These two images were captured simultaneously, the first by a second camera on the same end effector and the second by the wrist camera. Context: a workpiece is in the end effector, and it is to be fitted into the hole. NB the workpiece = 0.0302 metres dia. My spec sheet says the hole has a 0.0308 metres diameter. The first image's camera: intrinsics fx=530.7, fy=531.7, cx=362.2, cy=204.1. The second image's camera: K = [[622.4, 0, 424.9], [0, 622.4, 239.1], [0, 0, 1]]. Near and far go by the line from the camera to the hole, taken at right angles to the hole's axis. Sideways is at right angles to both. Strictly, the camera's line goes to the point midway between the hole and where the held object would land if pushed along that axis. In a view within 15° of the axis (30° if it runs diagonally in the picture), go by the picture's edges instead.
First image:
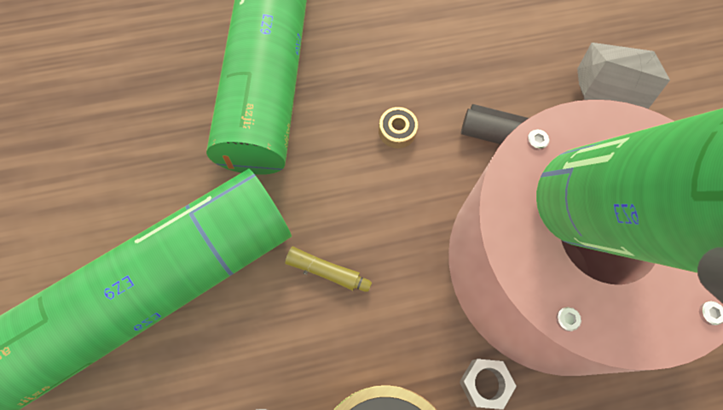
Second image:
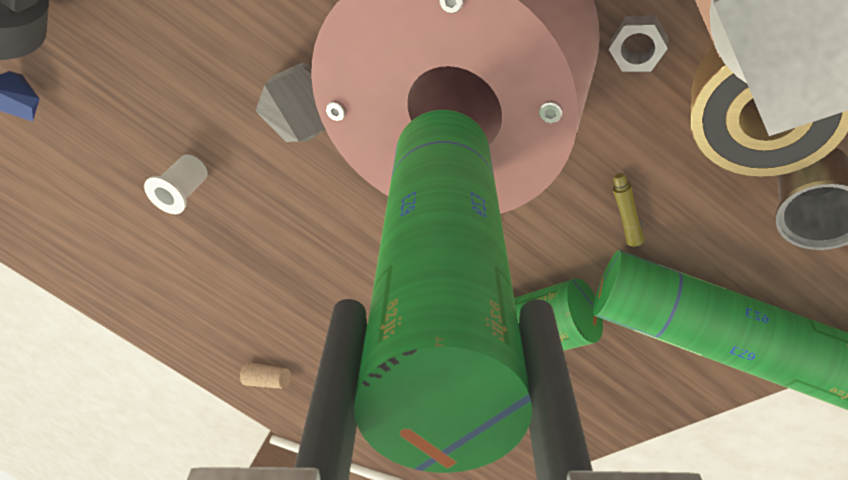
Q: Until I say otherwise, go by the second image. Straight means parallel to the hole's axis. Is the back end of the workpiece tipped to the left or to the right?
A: right
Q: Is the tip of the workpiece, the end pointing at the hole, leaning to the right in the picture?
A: No
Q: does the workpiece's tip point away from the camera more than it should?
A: yes
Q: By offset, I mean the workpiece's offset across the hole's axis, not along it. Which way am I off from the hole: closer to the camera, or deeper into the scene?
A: Deeper into the scene.
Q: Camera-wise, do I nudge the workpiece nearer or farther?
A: nearer
